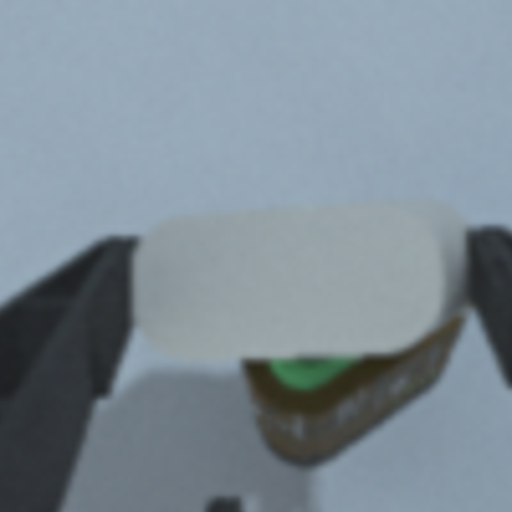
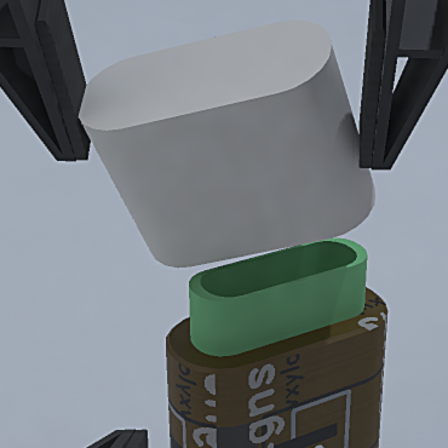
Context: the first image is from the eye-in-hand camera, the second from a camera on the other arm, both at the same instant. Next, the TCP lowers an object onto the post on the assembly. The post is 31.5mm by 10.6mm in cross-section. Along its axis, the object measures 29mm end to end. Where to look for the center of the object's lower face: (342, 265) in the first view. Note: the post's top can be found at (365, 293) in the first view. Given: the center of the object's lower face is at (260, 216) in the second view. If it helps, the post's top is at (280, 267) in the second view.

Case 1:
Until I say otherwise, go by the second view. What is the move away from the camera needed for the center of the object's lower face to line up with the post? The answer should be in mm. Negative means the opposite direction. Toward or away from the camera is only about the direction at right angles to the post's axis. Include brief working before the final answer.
The second view: leading end at (260, 216), post at (280, 267)
The first view: leading end at (342, 265), post at (365, 293)
Let g be the gap along the axis, d the offset away from the second view's camera, and s the offset to the right in the second view
s ≈ -3.2 mm
In the second view it looks 8.1 mm out along the axis: 0.87 g + 0.48 d + 0.01 s = 8.1
In the first view it looks 3.1 mm out along the axis: 0.24 g + 0.94 d + 0.23 s = 3.1
Solving: g = 8.3 mm, d = 2.0 mm
Answer: -2.0
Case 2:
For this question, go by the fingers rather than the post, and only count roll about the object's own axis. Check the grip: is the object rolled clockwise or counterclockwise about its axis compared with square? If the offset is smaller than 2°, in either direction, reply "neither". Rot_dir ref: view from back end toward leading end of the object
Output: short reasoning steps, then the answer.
Across its leading end, its midline runs from (150, 239) to (375, 192)
Square in the fingers, that would run from (150, 235) to (375, 196)
So it's rolled about 3° counterclockwise
Answer: Counterclockwise
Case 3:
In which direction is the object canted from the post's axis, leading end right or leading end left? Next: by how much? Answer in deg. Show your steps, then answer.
Leading end at (260, 216)
20 mm back along its center line: (221, 122)
If it were straight, that would be at (261, 98)
The difference has a component of 38.4 px left
At about 6.72 px/mm, that's 38.4 / 6.72 = 5.7 mm
Its back end leans asin(5.7 / 20) = 17° that way, so its leading end points right
Answer: Right, 17°
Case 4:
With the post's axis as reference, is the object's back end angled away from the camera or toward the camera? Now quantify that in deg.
Toward, 18°
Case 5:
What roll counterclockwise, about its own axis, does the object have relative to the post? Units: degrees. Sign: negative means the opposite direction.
-33
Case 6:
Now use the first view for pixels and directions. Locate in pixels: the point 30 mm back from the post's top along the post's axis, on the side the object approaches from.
(374, 232)
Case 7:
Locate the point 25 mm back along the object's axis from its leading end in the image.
(290, 279)
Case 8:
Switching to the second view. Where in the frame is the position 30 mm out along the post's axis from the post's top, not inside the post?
(282, 91)
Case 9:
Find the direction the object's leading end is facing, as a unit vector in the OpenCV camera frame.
[0.26, 0.67, 0.70]
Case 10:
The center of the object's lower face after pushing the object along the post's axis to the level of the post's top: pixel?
(260, 261)
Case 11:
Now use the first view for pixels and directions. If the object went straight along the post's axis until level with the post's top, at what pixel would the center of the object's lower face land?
(341, 280)
